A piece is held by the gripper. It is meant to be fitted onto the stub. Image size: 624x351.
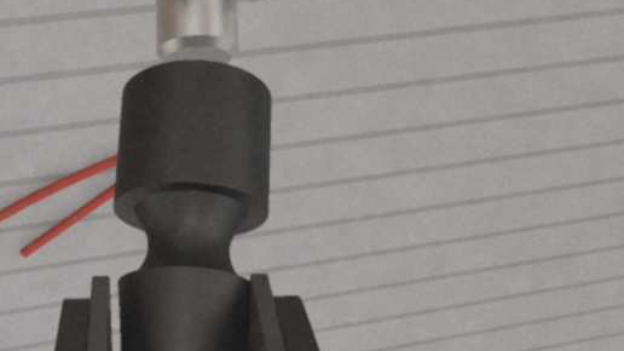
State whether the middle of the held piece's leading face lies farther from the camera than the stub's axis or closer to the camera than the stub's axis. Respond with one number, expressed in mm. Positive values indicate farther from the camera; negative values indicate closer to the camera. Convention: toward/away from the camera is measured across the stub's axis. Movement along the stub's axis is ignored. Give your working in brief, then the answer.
Leading end at (196, 98), stub at (197, 59)
Gap along the axis ≈ 7.5 mm
Pushed straight on, it lands at (195, 47)
Its miss has a component of 12.2 px closer to the camera
Scale that way ≈ 2.66 px/mm
Offset = 12.2 / 2.66 = 4.6 mm
=> -4.6
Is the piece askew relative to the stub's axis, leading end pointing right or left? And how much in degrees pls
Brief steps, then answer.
Leading end at (196, 98)
30 mm back along its center line: (185, 302)
If it were straight, that would be at (201, 309)
The difference has a component of 14.9 px left
At about 7.46 px/mm, that's 14.9 / 7.46 = 2.0 mm
Its back end leans asin(2.0 / 30) = 4° that way, so its leading end points right
=> Right, 4°
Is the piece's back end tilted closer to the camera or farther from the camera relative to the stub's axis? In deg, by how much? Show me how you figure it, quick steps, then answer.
If it were straight, the piece would be seen about 71° from end-on
It's seen about 62° from end-on
Its back end leans 71 - 62 = 9° closer to the camera, so its leading end points farther from the camera
=> Closer, 9°
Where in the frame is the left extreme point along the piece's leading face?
(122, 96)
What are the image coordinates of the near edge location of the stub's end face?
(197, 46)
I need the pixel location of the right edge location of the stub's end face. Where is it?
(230, 58)
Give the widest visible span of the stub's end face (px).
66 px
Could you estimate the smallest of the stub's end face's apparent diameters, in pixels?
25 px
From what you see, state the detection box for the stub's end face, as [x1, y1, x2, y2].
[164, 46, 230, 71]
